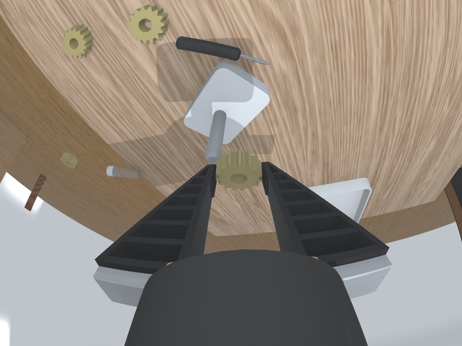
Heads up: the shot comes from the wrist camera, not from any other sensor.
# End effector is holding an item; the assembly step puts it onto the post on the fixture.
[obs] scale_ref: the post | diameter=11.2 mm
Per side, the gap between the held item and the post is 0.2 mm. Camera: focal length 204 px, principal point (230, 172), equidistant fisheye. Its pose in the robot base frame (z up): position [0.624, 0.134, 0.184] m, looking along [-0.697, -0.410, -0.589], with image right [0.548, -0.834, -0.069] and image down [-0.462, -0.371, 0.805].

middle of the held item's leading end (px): (239, 164)
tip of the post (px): (212, 160)
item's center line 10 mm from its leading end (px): (238, 176)
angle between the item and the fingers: 29 degrees
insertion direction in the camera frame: [0.07, -0.81, 0.59]
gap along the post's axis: 3.7 mm
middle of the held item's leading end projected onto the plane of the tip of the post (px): (239, 160)

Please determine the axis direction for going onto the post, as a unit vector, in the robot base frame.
[0.00, 0.00, -1.00]

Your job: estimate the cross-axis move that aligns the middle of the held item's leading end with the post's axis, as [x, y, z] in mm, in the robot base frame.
[-11.1, 15.5, 0.0]

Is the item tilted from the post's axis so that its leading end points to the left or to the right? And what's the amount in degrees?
left, 2 degrees

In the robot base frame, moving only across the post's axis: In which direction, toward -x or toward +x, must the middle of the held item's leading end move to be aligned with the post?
-x

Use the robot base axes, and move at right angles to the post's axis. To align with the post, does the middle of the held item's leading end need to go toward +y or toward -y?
+y

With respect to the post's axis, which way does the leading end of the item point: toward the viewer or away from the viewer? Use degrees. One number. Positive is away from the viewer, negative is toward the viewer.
0

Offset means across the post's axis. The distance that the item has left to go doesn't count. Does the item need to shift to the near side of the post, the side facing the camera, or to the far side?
far

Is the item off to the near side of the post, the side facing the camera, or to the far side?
near

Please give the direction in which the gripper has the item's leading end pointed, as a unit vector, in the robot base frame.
[-0.01, 0.03, -1.00]
